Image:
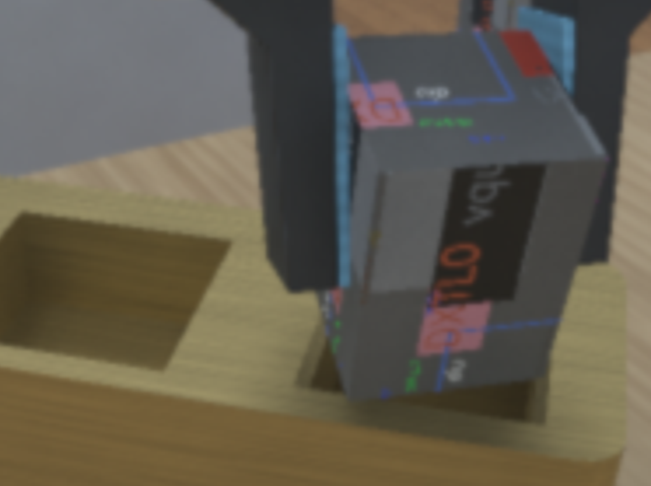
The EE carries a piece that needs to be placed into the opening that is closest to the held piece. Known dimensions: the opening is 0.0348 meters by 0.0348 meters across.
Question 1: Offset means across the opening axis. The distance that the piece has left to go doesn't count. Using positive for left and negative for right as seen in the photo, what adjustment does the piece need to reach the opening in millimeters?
-2.6 mm

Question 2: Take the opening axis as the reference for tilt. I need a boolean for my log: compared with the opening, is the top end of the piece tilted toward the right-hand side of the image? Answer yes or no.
yes

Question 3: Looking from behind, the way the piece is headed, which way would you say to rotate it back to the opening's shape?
Clockwise.

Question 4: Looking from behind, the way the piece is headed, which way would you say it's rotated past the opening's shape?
Counterclockwise.

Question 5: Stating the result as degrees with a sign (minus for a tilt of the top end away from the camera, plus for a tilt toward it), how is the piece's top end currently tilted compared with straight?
+12°

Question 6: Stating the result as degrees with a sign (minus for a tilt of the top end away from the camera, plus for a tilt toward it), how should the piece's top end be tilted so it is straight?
-12°

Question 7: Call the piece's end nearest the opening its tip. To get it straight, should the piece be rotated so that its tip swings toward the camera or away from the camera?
Toward the camera

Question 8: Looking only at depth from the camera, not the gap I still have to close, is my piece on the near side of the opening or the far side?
It's on the near side.

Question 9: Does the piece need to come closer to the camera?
No.

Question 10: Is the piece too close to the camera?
Yes.
